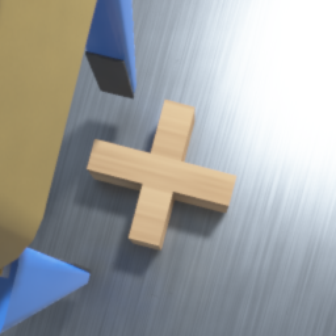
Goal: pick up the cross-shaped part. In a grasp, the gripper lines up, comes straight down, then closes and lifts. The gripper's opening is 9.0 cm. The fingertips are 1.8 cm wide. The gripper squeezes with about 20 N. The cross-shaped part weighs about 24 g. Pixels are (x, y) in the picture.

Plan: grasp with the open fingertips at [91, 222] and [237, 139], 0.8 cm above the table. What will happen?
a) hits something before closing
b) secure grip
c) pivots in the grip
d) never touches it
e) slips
b
